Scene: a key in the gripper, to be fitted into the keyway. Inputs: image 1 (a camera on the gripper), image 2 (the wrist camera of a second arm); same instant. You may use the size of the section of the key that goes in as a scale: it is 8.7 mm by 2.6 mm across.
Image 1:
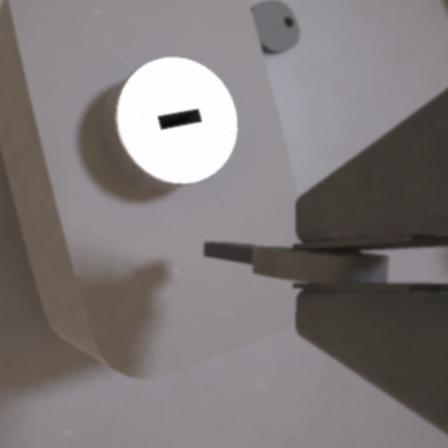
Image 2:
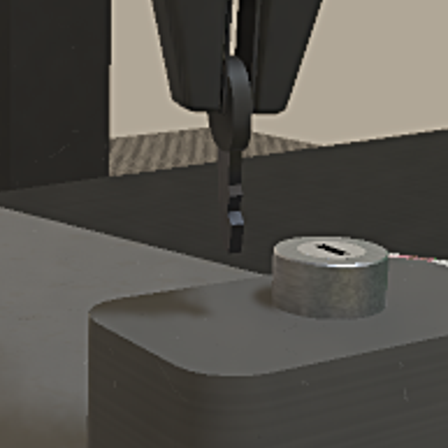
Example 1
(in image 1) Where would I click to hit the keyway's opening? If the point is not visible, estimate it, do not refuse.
(180, 119)
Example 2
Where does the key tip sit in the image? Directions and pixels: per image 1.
(216, 248)
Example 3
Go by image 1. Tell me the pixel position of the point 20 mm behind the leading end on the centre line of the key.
(278, 257)
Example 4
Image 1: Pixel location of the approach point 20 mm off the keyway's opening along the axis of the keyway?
(231, 93)
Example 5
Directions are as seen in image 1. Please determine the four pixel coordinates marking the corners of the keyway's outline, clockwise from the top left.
(155, 115), (199, 107), (203, 122), (159, 131)
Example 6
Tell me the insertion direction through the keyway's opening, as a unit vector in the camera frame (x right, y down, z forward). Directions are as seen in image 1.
[-0.41, -0.04, 0.91]
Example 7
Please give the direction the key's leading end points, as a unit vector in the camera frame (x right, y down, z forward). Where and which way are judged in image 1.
[-0.44, -0.11, 0.89]
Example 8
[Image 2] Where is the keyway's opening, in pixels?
(331, 249)
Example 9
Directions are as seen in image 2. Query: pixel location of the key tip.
(232, 251)
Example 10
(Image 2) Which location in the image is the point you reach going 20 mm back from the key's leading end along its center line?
(229, 154)
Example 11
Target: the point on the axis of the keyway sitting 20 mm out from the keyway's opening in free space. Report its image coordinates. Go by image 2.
(336, 158)
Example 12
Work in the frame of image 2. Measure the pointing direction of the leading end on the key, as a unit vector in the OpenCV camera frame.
[-0.02, 0.96, 0.29]
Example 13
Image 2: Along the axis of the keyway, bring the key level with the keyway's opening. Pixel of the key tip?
(232, 263)
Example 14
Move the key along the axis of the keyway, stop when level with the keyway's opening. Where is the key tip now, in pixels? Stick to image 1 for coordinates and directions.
(210, 248)
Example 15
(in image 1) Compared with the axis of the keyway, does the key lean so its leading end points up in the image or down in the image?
up
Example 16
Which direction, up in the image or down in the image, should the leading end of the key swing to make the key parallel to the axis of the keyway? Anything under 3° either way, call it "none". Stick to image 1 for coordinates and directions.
down
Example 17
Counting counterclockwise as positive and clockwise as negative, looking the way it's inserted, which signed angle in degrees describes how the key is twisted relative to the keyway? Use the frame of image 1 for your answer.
-16°
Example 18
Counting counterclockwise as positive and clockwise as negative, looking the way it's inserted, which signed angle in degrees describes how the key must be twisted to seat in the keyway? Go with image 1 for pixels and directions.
16°
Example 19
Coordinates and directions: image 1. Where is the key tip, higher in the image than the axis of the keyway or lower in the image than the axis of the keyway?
lower
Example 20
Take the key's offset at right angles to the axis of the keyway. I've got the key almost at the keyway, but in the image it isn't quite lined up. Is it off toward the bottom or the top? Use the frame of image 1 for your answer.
bottom
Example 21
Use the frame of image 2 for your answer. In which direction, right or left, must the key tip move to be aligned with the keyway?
right
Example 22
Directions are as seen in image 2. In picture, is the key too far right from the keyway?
No
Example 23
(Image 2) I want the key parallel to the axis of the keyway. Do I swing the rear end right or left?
right
